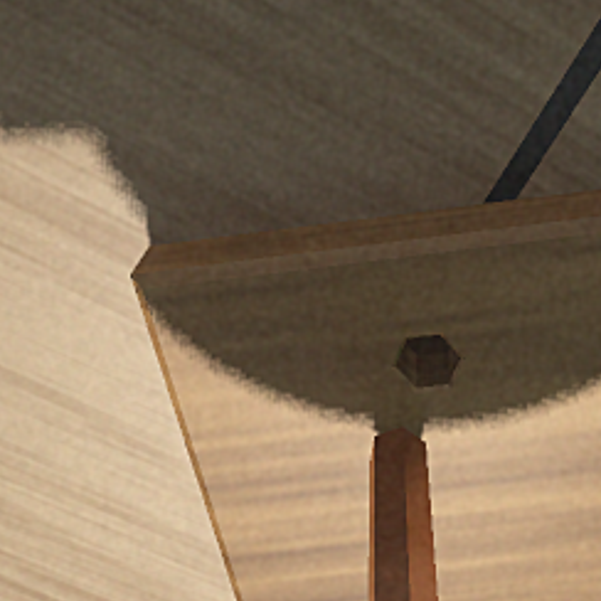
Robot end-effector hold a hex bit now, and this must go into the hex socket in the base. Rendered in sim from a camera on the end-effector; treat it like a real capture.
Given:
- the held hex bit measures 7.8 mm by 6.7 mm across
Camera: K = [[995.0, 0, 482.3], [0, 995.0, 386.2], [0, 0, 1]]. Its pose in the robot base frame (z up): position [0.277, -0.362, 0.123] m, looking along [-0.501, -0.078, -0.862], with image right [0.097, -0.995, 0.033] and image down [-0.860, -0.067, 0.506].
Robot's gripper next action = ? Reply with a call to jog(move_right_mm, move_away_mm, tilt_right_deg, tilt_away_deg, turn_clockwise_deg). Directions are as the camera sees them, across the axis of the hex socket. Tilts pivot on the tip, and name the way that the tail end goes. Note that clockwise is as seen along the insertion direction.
jog(3.3, -11.0, -3, 0, 11)
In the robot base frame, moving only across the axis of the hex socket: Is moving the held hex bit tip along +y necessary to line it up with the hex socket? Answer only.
no
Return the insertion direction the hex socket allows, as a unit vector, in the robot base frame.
[0.00, 0.00, -1.00]
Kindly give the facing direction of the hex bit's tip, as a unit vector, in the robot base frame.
[-0.01, 0.06, -1.00]
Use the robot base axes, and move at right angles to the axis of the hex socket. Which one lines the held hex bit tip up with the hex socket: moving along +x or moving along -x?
+x
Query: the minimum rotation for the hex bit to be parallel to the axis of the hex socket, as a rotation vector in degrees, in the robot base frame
[-3, -1, 0]
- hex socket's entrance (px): [427, 363]
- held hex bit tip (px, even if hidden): [397, 449]
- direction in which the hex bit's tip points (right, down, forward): [-0.09, -0.50, 0.86]
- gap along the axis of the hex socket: 3.7 mm
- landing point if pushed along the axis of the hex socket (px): [399, 434]
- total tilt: 3.3°
